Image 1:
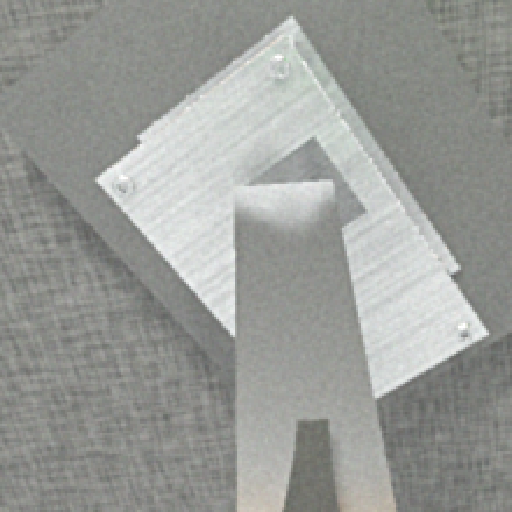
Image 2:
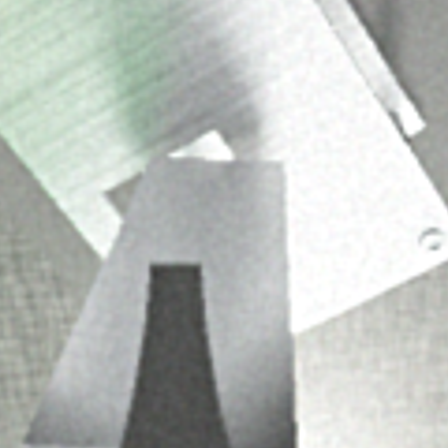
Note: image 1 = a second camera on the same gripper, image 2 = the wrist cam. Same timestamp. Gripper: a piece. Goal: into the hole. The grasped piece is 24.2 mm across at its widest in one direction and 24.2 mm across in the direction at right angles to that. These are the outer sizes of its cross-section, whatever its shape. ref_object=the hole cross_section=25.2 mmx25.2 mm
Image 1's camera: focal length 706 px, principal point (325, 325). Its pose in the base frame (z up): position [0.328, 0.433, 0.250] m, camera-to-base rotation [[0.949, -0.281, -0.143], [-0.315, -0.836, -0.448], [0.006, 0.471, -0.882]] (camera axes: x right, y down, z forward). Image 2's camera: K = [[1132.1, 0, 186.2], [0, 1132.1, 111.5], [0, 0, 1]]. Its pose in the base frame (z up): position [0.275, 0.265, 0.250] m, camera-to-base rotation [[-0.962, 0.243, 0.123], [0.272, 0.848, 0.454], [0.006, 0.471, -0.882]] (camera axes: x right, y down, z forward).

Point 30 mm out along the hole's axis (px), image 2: (194, 310)
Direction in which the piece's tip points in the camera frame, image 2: [0.07, -0.20, 0.98]
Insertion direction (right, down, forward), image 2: [-0.01, -0.47, 0.88]
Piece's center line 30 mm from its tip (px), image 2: (207, 277)
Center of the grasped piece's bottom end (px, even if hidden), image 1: (286, 221)
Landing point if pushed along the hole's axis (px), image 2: (215, 199)
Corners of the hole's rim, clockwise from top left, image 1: (236, 191), (314, 135), (369, 213), (293, 263)
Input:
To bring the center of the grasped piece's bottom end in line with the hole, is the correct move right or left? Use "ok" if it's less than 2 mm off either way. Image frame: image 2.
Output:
Left
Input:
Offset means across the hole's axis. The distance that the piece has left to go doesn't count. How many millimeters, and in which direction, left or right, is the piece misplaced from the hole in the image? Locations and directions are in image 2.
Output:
4.4 mm, right
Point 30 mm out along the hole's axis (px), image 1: (300, 244)
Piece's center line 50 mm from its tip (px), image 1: (300, 365)
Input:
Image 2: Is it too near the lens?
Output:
Yes
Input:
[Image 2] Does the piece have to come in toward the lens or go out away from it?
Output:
out
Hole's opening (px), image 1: (303, 202)
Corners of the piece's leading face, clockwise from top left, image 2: (156, 159), (280, 164), (276, 282), (155, 277)
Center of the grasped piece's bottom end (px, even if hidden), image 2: (217, 221)
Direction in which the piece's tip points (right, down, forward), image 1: [-0.10, -0.70, 0.71]
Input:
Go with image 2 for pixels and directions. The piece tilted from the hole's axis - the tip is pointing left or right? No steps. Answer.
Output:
Right
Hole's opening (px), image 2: (192, 210)
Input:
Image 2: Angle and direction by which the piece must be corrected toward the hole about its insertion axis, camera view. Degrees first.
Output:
33° counterclockwise
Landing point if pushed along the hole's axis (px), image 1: (287, 212)
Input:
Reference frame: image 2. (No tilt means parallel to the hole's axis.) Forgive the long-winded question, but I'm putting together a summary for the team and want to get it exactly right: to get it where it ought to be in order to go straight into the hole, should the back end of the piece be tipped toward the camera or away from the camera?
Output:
Away
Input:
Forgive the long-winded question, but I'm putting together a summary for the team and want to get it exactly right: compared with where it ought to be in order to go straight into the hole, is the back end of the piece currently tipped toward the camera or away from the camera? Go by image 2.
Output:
Toward
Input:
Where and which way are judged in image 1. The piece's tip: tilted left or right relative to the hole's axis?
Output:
Left
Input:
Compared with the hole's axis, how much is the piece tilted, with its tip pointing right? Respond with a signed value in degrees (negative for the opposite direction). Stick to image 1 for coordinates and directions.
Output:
-7
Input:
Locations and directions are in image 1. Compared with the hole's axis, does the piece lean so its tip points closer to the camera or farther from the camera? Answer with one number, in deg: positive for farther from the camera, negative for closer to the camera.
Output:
-16
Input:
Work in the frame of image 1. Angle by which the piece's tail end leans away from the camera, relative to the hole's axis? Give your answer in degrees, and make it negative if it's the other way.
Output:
16
